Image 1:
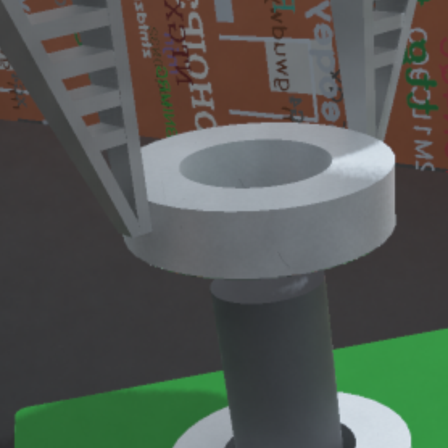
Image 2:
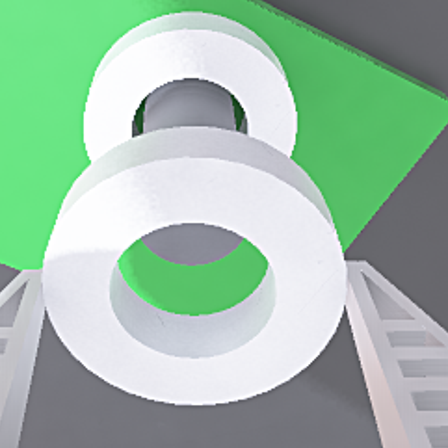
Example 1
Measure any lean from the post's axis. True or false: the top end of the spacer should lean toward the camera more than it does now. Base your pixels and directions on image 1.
False
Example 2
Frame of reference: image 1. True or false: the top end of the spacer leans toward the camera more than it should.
True
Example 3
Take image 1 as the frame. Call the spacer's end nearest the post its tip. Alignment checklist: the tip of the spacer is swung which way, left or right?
left
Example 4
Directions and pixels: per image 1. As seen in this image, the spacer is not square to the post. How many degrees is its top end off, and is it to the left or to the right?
3 degrees, to the right
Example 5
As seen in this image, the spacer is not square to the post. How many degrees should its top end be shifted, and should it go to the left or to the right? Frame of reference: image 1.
3 degrees, to the left
